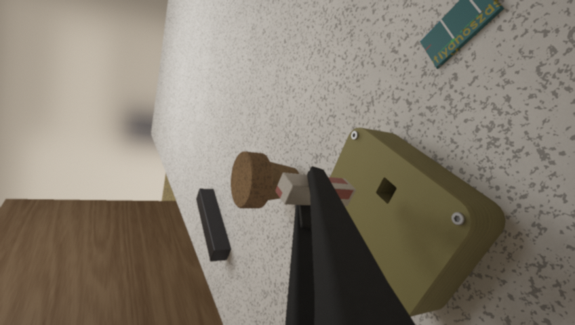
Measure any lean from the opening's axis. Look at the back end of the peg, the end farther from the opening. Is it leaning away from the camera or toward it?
Toward it

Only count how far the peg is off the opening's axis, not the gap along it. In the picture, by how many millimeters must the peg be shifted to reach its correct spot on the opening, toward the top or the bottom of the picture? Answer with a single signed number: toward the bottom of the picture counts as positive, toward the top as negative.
-1 mm

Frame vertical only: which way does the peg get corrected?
Toward the top

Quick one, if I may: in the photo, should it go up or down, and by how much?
Up, 1 mm

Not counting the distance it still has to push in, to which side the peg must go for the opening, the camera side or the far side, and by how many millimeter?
To the far side, 2 mm.

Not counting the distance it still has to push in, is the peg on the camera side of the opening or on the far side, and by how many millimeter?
On the camera side, 2 mm.

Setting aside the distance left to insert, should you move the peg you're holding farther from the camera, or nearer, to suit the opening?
Farther
